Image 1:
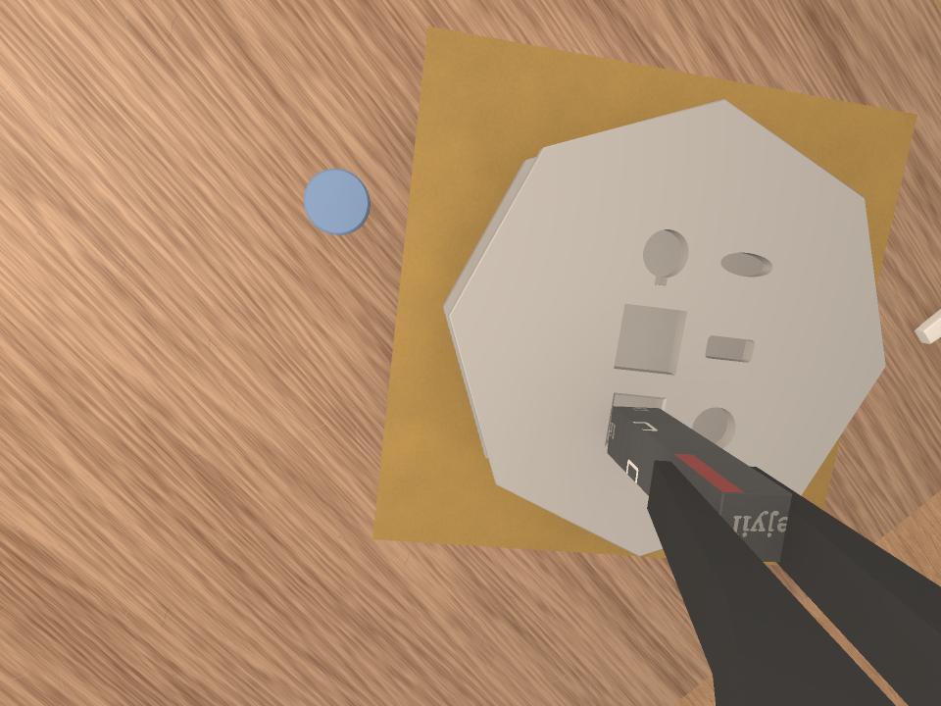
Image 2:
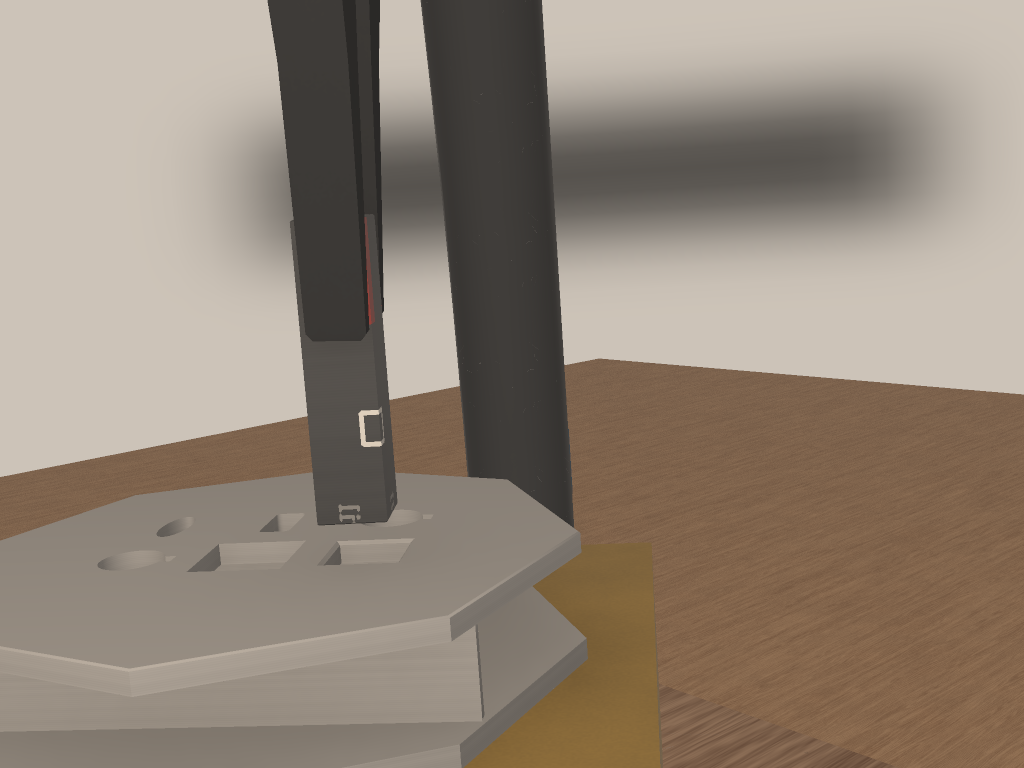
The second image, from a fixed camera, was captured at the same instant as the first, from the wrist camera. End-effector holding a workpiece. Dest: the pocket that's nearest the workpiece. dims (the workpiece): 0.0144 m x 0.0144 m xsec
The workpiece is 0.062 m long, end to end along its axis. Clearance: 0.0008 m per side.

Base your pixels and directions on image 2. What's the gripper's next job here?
Turn the workpiece 3 degrees clockwise, as seen from its rear end. Shift the workpiece 1.1 mm right and 4.7 mm farther from the camera. Then push it straight in.

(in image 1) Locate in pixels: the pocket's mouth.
(635,422)

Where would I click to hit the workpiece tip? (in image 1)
(632,430)

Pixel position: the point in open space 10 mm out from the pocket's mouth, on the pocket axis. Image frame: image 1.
(648,432)

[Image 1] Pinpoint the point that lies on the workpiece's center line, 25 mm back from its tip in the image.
(669,460)

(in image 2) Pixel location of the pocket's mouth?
(367,551)

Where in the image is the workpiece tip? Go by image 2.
(358,514)

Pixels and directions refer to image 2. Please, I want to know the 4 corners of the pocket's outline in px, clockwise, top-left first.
(339,542), (410,539), (396,561), (321,564)

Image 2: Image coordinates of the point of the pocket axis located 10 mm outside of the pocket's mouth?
(363,506)

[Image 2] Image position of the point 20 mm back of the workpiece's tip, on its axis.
(350,420)

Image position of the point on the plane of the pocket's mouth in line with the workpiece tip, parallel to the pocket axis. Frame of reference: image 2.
(362,558)

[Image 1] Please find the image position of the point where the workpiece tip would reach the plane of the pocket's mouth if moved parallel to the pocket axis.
(621,421)
